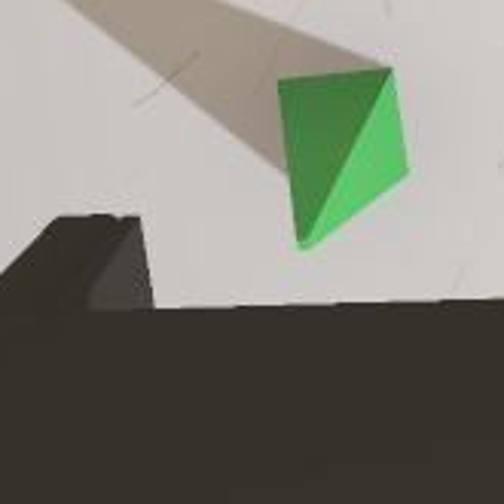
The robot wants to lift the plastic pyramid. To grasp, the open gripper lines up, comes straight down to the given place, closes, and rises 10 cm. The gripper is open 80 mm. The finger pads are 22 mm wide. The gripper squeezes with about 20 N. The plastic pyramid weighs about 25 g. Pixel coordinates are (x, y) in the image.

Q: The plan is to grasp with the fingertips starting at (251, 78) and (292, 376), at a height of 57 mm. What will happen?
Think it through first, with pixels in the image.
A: Way in: clear.
The fingers overlap it by 13 mm from their tips.
Width at the pads: 8 mm
Once gripped, the pads press on it about 10° from head-on.
Weight: about 25 g
Center of mass: (334, 154), 2 mm horizontally from the middle of where it's gripped
The pads can hold that.
Answer: It's held firmly, and lifts cleanly.
